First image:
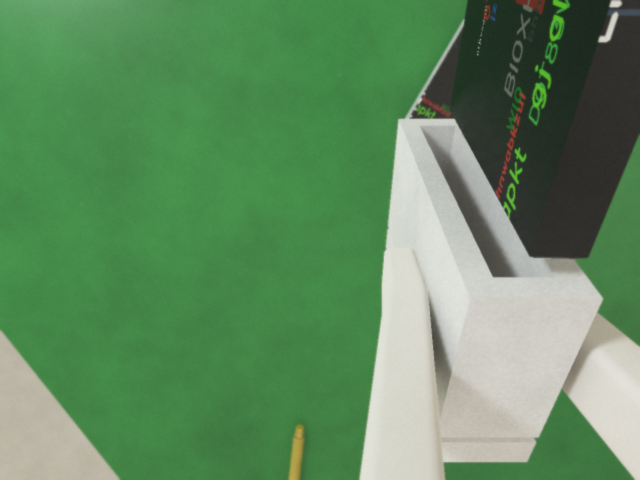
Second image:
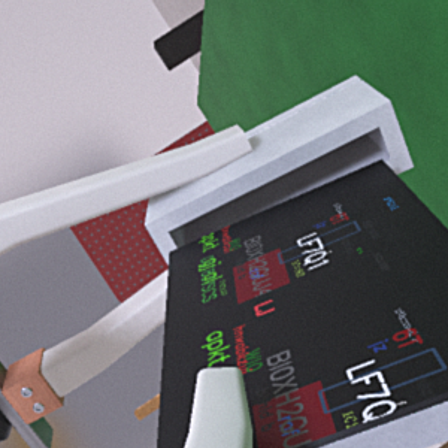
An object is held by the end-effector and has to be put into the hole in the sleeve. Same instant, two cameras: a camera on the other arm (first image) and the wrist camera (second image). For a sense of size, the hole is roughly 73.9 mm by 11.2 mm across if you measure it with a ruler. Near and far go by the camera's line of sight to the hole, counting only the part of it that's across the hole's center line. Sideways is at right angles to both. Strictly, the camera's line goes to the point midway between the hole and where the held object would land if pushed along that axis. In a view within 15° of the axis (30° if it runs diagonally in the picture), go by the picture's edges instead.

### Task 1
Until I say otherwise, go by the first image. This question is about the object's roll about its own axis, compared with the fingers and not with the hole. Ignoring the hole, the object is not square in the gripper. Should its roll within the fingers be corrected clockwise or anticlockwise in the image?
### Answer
Clockwise
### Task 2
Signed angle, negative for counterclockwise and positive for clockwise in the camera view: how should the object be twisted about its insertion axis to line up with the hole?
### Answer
-3°
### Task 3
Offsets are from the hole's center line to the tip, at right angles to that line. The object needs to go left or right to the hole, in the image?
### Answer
Left
